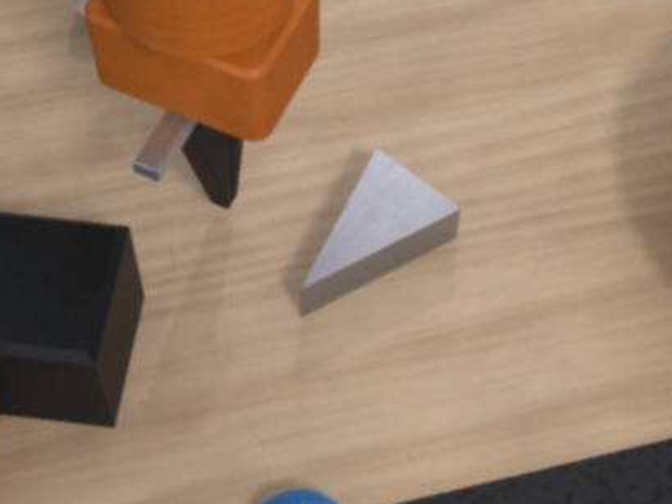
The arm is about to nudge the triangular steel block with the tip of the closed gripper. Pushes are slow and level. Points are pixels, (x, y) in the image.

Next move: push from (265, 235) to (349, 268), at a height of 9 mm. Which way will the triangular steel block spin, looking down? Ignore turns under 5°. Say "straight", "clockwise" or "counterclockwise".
counterclockwise

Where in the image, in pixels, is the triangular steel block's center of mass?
(379, 229)

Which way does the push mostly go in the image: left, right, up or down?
right
